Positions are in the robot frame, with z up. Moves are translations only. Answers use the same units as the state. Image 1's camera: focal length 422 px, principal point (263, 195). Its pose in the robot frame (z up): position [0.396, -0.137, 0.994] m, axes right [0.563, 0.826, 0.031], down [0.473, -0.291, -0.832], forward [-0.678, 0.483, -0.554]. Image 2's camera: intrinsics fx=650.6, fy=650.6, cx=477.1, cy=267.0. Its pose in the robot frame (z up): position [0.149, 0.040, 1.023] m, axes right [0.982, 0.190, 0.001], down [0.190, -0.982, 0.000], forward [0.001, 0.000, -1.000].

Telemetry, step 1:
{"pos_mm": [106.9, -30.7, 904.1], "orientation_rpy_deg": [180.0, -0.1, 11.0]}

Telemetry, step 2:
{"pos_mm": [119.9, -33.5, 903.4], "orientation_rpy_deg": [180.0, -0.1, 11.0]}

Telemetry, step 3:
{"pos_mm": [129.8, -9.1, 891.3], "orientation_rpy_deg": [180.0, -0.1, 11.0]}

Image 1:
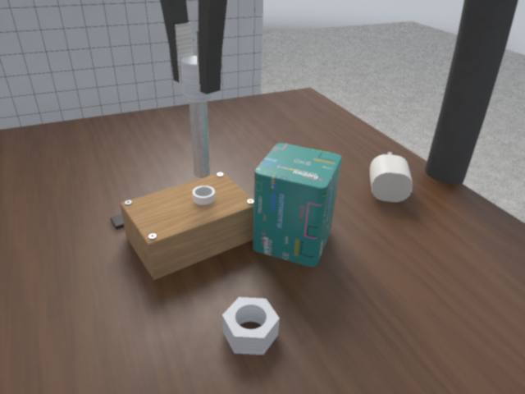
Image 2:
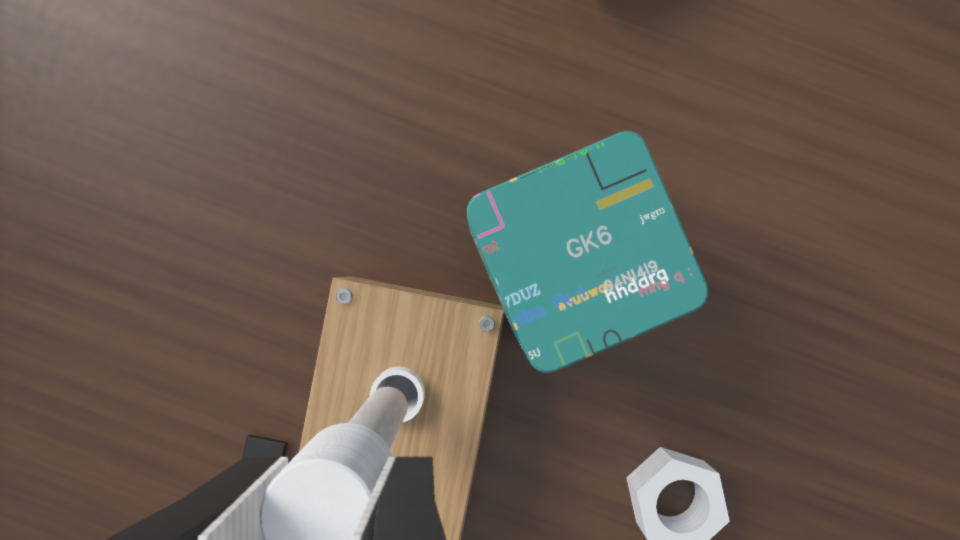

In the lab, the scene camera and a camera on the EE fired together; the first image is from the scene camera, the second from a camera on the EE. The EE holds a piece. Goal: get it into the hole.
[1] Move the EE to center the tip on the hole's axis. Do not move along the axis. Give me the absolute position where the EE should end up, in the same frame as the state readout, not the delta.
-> [130.5, -9.0, 891.3]

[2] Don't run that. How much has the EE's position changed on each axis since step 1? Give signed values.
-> [22.9, 21.6, -12.8]

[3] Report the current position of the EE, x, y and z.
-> [129.8, -9.1, 891.3]
